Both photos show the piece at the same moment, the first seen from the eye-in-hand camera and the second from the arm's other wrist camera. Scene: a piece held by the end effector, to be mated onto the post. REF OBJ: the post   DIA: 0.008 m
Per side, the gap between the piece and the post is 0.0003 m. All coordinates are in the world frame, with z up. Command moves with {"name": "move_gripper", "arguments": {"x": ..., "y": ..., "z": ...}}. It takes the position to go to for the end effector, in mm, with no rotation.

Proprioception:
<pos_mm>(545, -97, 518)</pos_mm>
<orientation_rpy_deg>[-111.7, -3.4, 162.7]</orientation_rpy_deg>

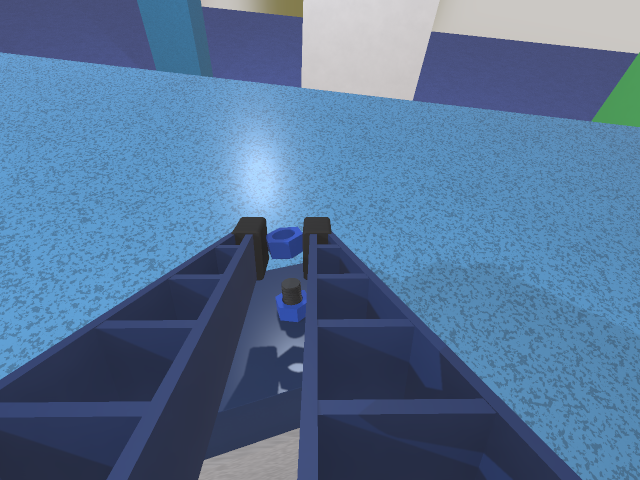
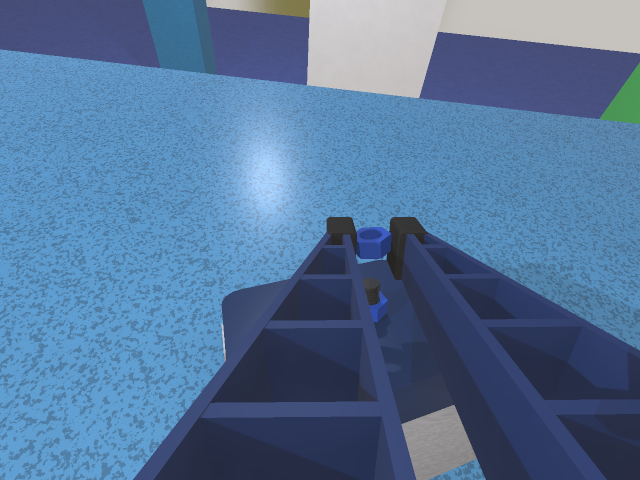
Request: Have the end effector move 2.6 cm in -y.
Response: {"name": "move_gripper", "arguments": {"x": 545, "y": -123, "z": 518}}
